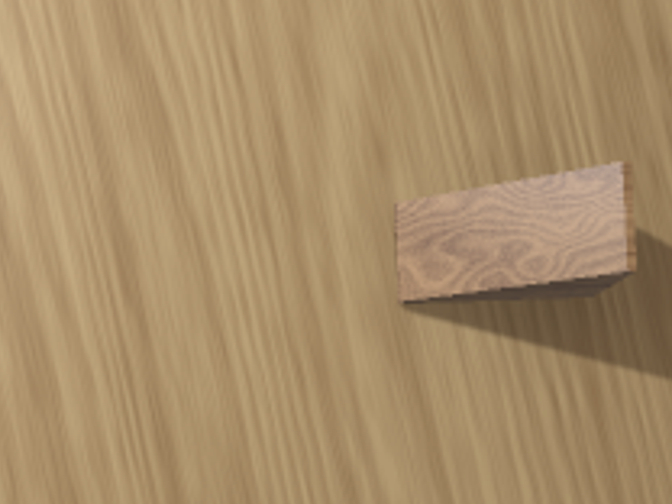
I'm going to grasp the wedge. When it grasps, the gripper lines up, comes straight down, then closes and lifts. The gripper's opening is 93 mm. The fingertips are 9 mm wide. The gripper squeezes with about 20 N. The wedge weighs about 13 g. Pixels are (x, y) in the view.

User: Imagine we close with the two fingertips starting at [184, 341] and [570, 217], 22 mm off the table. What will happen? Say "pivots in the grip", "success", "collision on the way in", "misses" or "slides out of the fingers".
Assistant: collision on the way in
